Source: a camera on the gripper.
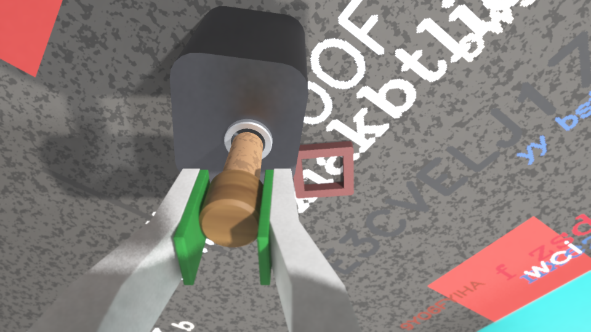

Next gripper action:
Swing the held item's tail end 4° farther from the camera, pivoting on its tip. Then guide it straight in.

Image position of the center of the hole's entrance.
(248,143)

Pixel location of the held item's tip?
(247,145)

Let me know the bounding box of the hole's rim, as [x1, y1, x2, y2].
[230, 128, 265, 157]

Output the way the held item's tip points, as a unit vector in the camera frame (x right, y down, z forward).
[0.00, -0.54, 0.84]

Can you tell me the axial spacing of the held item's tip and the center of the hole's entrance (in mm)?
1.7

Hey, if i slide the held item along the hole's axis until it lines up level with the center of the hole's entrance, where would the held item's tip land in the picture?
(248,143)
